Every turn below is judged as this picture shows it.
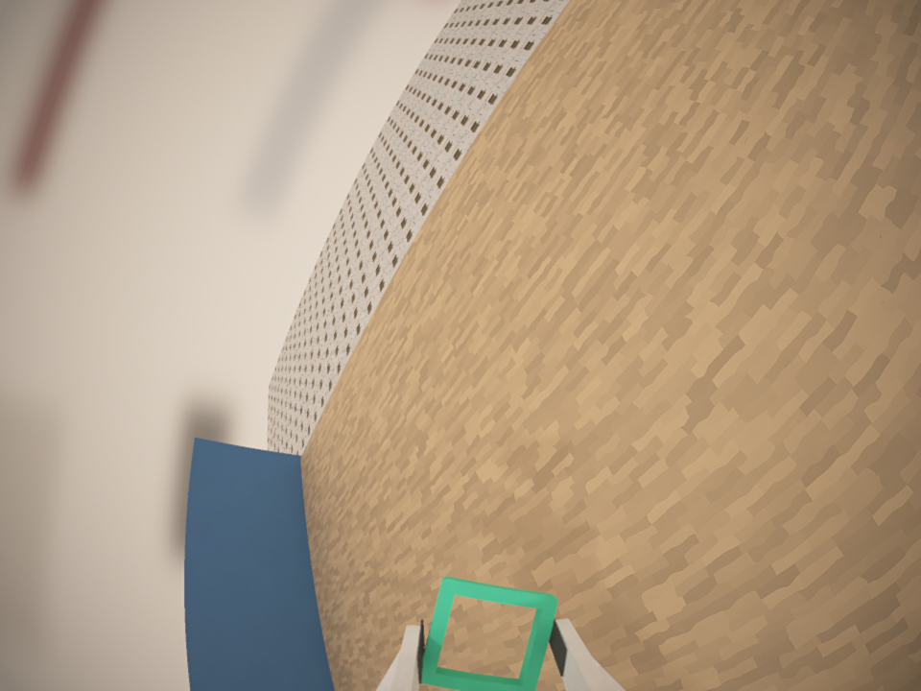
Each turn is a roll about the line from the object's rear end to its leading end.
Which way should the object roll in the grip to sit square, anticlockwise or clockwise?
anticlockwise
